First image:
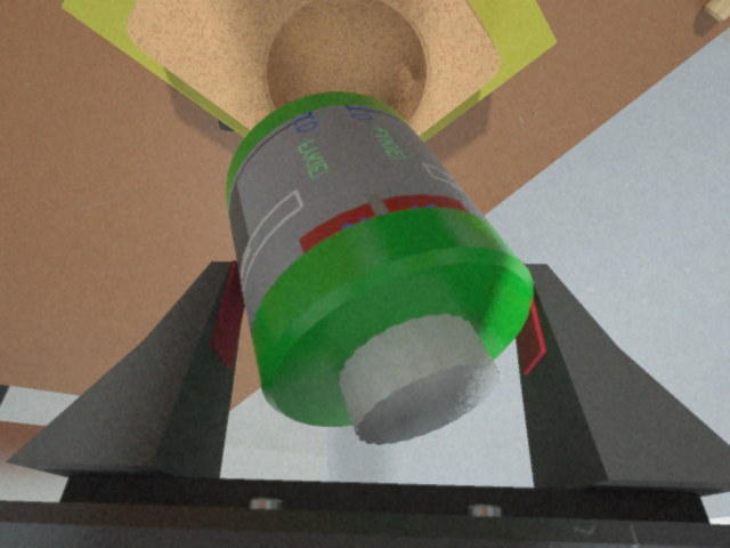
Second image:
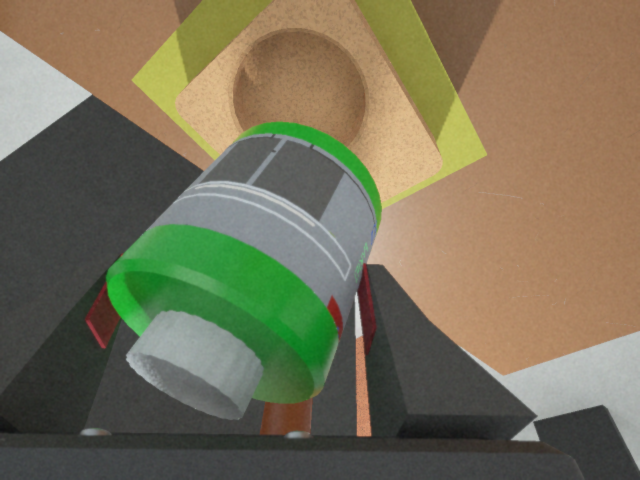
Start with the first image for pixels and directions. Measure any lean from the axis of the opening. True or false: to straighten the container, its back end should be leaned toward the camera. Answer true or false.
false
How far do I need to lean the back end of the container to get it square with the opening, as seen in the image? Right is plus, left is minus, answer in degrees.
-16°
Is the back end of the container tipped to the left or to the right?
right
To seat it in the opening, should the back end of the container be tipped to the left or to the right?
left
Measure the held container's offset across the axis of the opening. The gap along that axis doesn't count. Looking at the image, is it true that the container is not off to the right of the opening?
Yes
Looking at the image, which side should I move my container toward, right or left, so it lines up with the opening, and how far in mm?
Right, 9.1 mm
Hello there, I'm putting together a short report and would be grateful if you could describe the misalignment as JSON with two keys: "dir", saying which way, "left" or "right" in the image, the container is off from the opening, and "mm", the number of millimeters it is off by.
{"dir": "left", "mm": 9.1}
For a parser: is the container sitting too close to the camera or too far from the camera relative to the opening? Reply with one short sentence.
It is too close to the camera.
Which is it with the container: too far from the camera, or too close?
Too close to the camera, 4.9 mm.
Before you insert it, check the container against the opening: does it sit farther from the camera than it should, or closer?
Closer
